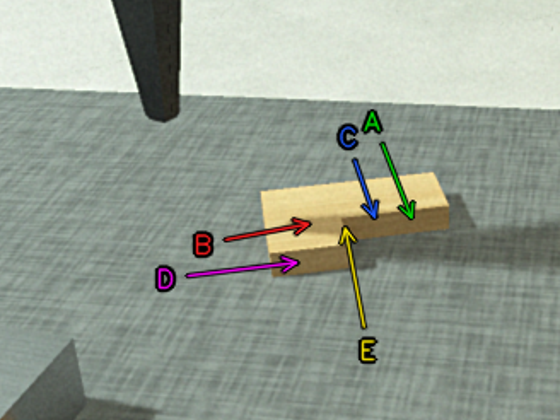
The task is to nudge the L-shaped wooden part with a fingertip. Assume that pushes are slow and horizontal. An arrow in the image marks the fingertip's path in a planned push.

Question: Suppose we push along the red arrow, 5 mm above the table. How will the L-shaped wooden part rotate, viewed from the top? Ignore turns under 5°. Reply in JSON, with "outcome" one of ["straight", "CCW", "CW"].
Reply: {"outcome": "straight"}
